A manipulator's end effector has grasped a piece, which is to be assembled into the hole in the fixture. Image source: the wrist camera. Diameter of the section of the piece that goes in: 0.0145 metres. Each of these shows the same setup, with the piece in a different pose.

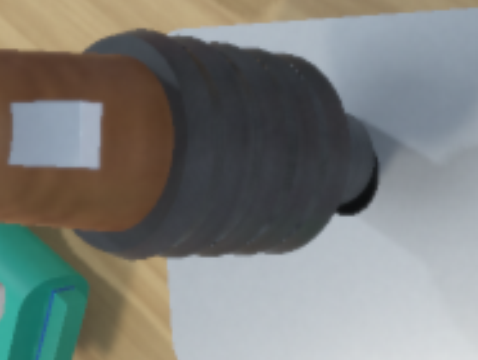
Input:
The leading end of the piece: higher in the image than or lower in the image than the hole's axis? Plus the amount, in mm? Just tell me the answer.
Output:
higher, 2 mm
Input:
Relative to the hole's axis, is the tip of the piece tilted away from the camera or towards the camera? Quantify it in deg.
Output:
away, 1.4 degrees
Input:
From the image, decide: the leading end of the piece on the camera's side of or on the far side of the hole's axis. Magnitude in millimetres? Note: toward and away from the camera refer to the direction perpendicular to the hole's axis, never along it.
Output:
camera's side, 1 mm
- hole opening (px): [342, 170]

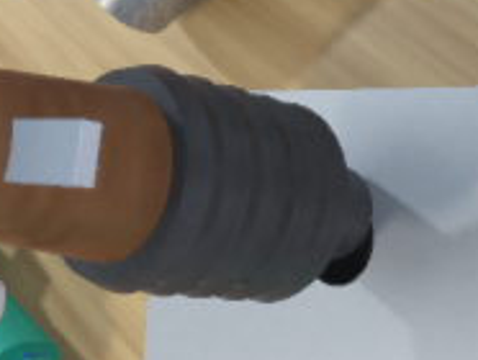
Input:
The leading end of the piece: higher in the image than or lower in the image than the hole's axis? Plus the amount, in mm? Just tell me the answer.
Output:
higher, 4 mm
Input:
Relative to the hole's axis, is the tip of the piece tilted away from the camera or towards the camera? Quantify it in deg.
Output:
towards, 0.2 degrees
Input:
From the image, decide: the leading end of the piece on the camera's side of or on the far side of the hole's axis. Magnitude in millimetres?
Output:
camera's side, 1 mm
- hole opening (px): [337, 239]
